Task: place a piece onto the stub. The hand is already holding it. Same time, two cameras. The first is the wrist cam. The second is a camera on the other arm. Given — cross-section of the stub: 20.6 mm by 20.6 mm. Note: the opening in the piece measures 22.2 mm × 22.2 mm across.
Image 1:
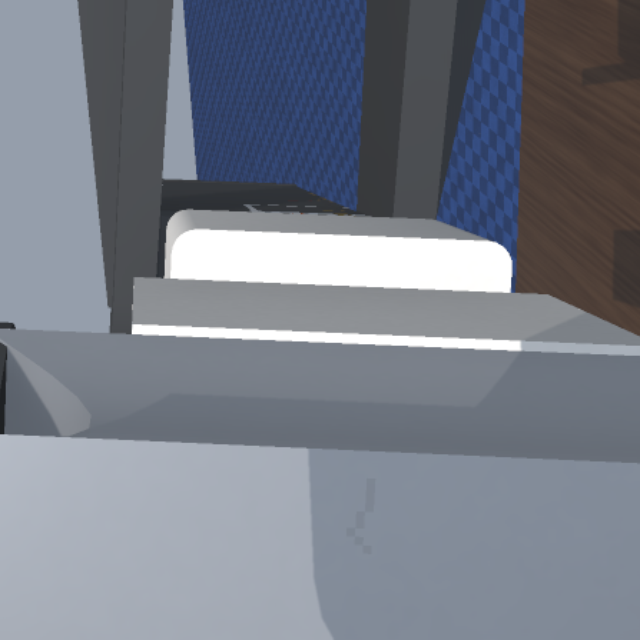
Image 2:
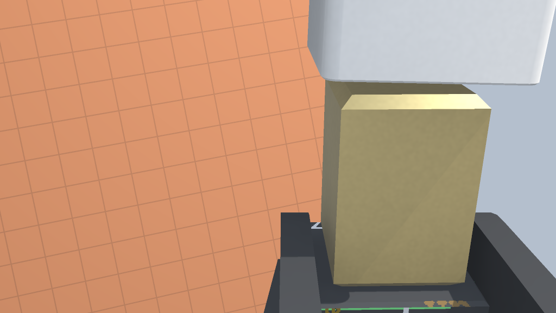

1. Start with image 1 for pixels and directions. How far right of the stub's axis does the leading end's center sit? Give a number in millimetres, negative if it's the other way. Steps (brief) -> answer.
Leading end at (301, 353), stub at (296, 372)
Gap along the axis ≈ 3.2 mm
Pushed straight on, it lands at (296, 347)
Its miss has a component of 0.2 px right
Scale that way ≈ 9.98 px/mm
Offset = 0.2 / 9.98 = 0.0 mm
=> 0.0
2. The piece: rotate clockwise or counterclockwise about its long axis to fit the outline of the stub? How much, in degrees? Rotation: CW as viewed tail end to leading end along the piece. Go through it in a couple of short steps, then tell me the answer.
Across its leading end, its midline runs from (161, 347) to (443, 359)
Matched to the stub, that would run from (161, 347) to (443, 359)
So it's rolled about 0°
=> 0°
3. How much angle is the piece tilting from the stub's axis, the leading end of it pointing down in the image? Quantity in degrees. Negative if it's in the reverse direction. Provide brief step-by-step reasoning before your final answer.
Leading end at (301, 353)
50 mm back along its center line: (399, 502)
If it were straight, that would be at (422, 504)
The difference has a component of 2.2 px up in the image
At about 16.0 px/mm, that's 2.2 / 16.0 = 0.1 mm
Its tail end leans asin(0.1 / 50) = 0° that way
=> 0
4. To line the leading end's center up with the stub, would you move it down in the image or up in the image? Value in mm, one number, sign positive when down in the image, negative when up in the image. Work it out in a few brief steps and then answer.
Leading end at (301, 353), stub at (296, 372)
Gap along the axis ≈ 3.2 mm
Pushed straight on, it lands at (296, 347)
Its miss has a component of 25.1 px up in the image
Scale that way ≈ 9.82 px/mm
Offset = 25.1 / 9.82 = 2.6 mm
=> 2.6
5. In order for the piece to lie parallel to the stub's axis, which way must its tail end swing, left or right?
right
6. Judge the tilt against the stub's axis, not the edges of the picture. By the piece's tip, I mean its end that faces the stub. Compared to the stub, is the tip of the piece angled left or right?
Right.
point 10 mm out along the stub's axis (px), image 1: (311, 394)
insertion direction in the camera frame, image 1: [0.01, -0.09, 1.00]
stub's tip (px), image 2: (399, 80)
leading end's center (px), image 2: (406, 62)
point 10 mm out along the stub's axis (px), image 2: (405, 13)
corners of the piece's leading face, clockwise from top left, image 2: (306, 45), (465, 49), (545, 86), (322, 81)
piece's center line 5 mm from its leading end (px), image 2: (410, 27)
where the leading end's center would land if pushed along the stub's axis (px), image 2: (404, 84)
